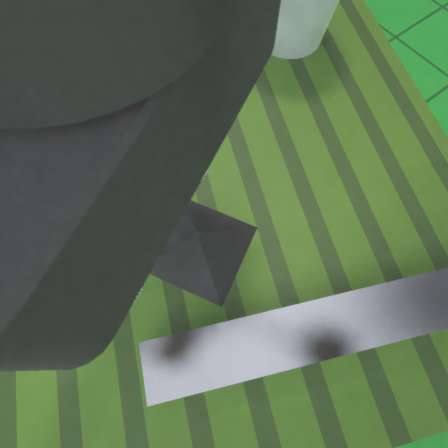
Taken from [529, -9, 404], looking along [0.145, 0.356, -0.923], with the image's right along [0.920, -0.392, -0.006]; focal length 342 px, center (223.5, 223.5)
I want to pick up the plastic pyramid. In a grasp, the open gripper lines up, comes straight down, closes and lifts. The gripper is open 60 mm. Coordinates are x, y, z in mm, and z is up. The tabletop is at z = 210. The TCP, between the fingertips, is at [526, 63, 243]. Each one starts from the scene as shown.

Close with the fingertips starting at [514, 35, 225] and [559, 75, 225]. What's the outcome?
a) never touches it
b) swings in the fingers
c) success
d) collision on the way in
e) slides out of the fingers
e

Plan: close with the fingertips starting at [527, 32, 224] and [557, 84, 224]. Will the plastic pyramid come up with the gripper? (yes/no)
no
